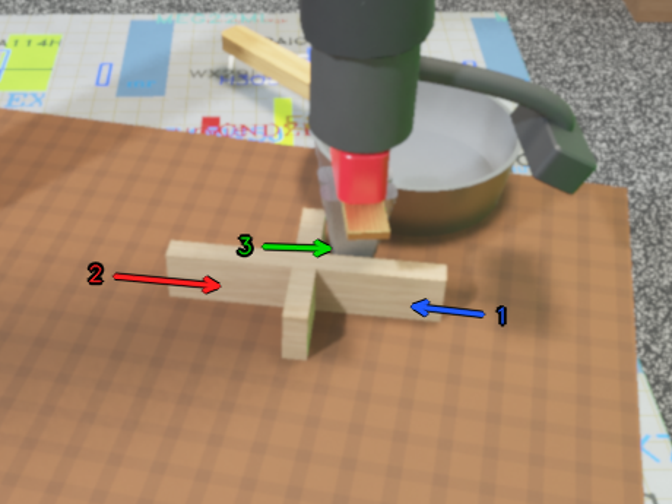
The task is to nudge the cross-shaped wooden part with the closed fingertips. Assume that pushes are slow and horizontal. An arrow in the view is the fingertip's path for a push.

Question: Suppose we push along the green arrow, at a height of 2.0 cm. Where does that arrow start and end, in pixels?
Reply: From (264, 246) to (328, 248)

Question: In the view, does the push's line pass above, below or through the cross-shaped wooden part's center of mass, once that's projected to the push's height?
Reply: Above it

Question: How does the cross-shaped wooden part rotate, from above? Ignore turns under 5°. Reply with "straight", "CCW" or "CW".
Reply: CW
